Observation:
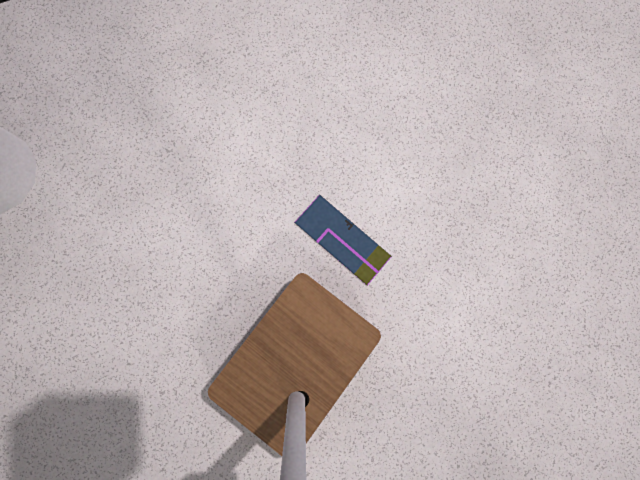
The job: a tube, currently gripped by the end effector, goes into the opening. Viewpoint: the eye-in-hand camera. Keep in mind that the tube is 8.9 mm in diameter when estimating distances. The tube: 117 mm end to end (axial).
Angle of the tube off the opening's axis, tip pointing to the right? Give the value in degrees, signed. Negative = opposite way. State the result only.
+1
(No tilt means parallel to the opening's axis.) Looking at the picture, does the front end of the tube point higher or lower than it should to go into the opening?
higher
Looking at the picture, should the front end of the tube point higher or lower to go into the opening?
lower
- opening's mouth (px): (300, 399)
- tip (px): (296, 400)
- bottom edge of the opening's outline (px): (300, 408)
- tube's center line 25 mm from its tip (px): (295, 417)
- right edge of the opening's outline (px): (309, 399)
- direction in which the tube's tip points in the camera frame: [-0.04, 0.05, 1.00]
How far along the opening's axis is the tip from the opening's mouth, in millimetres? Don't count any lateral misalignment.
Can't tell exactly when looking along the axis: probably 0 to 22 mm. A side view would help.
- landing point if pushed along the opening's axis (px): (296, 399)
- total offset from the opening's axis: 2 mm
